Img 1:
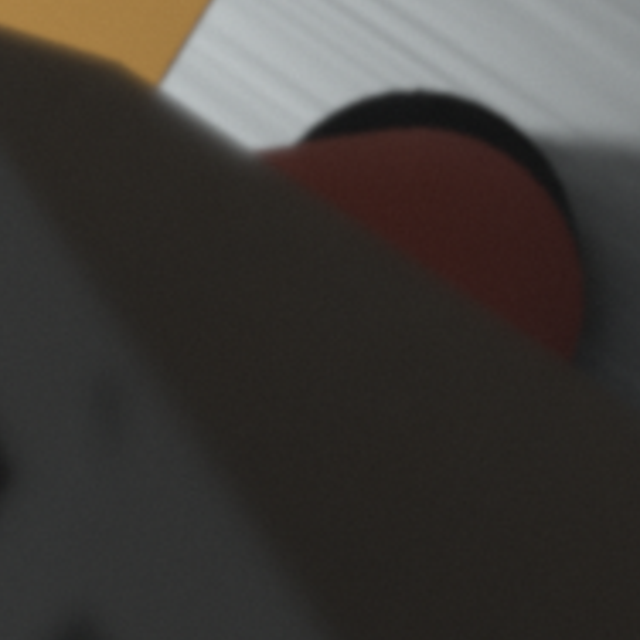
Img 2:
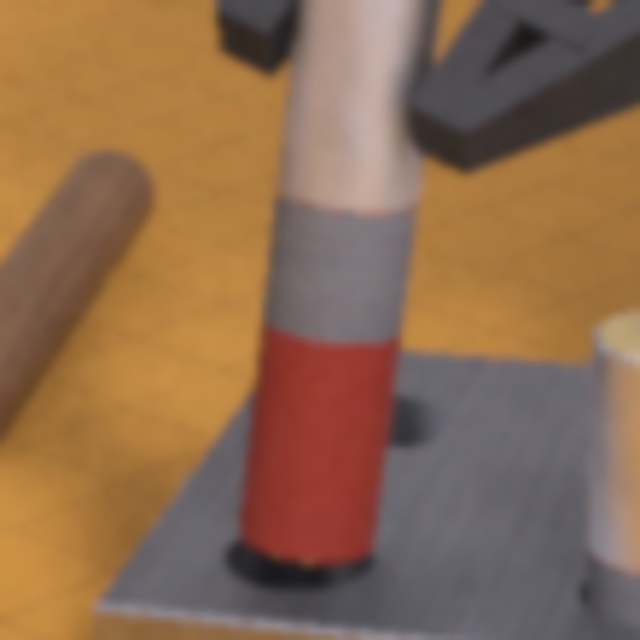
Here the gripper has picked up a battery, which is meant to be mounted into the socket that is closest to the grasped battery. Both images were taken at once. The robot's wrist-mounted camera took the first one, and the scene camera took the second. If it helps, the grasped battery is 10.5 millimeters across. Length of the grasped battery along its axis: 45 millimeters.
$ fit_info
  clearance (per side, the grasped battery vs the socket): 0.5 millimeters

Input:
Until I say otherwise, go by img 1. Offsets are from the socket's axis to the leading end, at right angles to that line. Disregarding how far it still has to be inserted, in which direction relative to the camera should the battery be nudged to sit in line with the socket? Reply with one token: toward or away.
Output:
away
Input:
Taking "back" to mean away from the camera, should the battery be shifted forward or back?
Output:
back
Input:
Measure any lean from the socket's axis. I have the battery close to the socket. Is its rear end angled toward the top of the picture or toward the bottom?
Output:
Bottom
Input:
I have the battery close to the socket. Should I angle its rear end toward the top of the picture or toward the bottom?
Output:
Top
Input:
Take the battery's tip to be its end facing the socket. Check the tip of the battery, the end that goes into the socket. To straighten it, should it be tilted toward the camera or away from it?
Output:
Toward the camera
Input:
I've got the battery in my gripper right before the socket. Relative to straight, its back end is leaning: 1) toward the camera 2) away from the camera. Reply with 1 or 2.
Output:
1
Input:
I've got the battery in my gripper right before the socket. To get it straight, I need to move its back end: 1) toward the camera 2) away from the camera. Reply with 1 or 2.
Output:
2
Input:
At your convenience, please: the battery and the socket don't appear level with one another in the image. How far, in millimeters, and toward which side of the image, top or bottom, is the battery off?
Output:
Toward the bottom, 0.8 mm
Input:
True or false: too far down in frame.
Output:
True
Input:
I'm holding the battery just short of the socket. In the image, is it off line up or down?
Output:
down
